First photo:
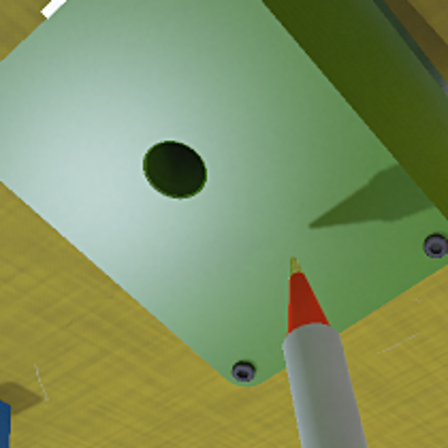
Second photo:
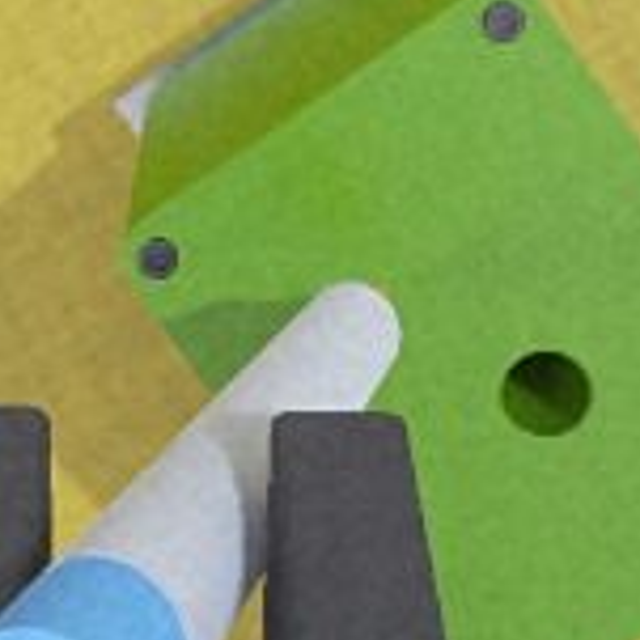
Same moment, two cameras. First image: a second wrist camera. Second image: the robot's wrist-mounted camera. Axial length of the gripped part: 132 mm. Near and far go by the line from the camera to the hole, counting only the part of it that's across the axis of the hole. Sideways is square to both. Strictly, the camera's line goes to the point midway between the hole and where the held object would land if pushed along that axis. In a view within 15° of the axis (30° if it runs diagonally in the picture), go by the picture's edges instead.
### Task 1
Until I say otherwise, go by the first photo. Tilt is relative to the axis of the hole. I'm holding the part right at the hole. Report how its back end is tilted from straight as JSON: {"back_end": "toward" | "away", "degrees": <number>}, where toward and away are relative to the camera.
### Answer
{"back_end": "away", "degrees": 4}

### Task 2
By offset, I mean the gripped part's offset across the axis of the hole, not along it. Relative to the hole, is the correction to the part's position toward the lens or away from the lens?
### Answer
Toward the lens

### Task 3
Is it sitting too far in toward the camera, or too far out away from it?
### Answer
Too far out away from it

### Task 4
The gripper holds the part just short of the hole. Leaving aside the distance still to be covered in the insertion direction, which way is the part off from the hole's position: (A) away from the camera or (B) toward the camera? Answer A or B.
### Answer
A

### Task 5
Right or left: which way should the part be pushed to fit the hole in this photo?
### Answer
It should be pushed to the left.

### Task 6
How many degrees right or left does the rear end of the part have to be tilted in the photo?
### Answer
18° left.

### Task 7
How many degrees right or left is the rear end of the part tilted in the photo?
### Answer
18° right.

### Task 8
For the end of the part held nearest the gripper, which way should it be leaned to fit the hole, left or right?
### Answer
left
